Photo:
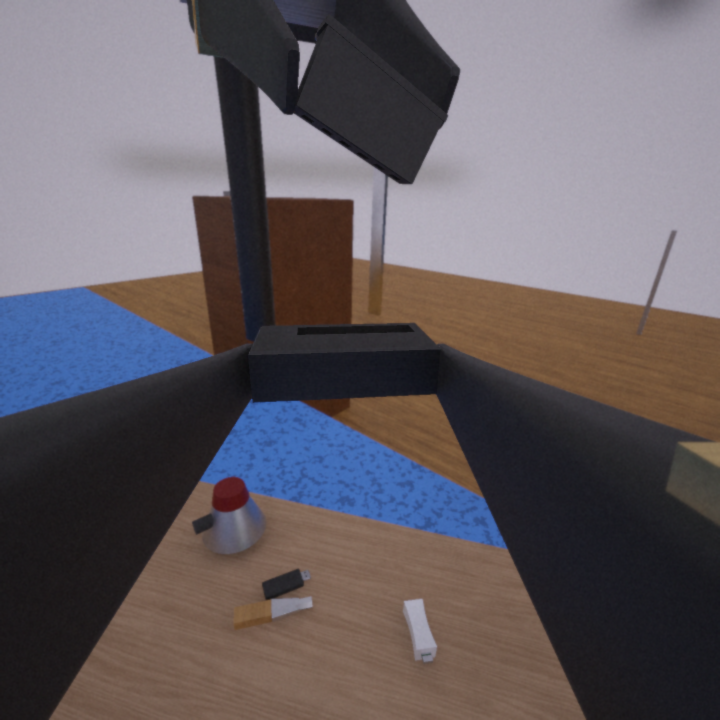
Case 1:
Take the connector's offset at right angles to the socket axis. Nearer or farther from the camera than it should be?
nearer
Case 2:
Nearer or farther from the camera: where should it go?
farther
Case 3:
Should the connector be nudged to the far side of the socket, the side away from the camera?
Yes
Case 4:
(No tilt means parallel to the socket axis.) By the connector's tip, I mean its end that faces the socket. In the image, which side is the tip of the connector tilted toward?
Left
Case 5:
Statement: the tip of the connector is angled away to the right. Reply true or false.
false
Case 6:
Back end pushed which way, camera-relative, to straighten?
Toward the camera.
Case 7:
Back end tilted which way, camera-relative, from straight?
Away from the camera.
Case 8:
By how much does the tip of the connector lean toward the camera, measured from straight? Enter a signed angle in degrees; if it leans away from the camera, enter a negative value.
5°
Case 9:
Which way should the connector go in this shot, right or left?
It should go right.
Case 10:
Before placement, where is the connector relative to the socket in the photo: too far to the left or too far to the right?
It's too far to the left.
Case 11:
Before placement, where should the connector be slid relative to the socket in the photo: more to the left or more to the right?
It should be slid more to the right.
